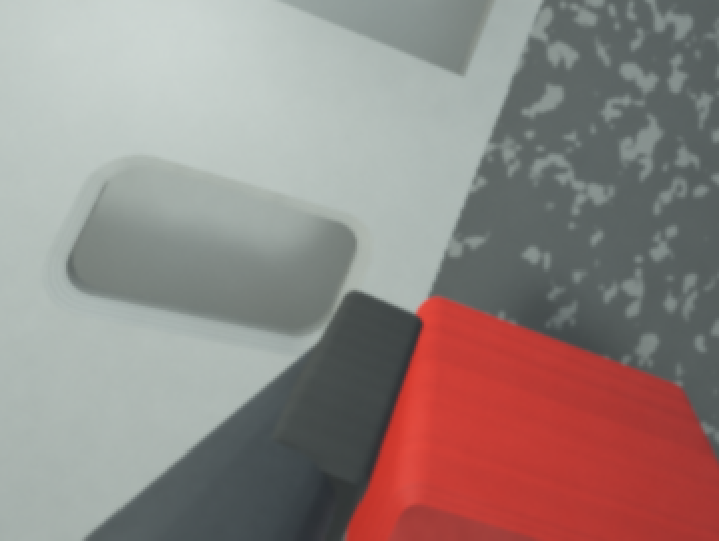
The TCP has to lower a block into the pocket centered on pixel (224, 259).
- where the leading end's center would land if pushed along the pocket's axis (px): (434, 268)
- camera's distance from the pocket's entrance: 10.9 cm

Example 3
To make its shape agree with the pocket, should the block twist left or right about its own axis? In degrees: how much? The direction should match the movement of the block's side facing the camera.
left, 1°
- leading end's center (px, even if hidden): (537, 391)
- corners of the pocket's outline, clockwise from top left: (114, 160), (368, 233), (321, 347), (48, 292)

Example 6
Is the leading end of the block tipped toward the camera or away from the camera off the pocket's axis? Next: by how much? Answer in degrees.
toward, 2°
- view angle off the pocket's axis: 16°

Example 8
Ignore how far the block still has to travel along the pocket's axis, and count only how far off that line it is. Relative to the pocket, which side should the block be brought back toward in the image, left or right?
Left

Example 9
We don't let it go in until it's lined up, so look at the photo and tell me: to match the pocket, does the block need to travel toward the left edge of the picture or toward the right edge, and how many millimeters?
Toward the left edge, 27.0 mm
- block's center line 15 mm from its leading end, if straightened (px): (607, 476)

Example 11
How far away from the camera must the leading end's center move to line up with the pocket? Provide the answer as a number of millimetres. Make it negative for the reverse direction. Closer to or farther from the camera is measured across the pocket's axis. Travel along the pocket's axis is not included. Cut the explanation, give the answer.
-15.5

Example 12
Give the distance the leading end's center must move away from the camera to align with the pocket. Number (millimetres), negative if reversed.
-15.5
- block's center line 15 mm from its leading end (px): (556, 512)

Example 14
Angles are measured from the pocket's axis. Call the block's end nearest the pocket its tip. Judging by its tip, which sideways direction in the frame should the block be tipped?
Left
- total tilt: 19°
